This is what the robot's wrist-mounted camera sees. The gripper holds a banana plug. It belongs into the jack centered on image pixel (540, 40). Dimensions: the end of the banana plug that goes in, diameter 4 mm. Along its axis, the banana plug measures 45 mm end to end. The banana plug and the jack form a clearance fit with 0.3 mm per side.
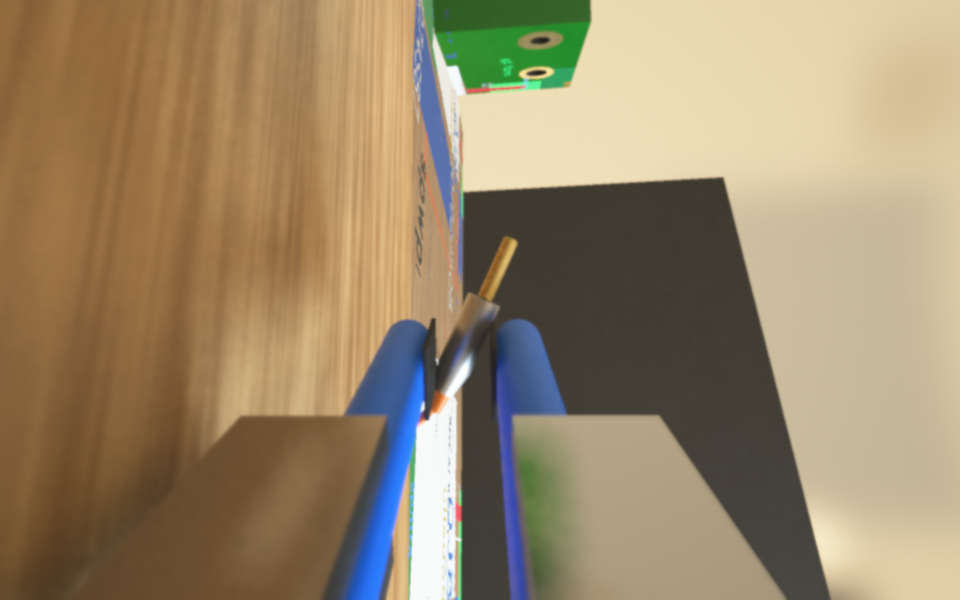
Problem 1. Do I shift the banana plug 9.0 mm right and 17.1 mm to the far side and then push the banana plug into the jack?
Not yet. That move goes the wrong way. Swing the banana plug's back end 27° right and 5° to the far side, pivoting on its leading end. Shift the banana plug 9.0 mm right and 17.1 mm to the near side. Then guide it straight in.
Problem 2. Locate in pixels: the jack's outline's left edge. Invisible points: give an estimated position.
(530, 41)
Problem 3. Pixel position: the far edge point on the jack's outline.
(540, 44)
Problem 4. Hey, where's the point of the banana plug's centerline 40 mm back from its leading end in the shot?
(451, 373)
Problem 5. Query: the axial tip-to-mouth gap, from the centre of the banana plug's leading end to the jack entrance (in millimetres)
44.4 mm
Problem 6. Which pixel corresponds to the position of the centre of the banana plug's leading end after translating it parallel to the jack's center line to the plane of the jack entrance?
(504, 68)
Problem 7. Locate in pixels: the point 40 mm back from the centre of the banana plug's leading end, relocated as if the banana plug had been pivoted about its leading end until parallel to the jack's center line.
(517, 384)
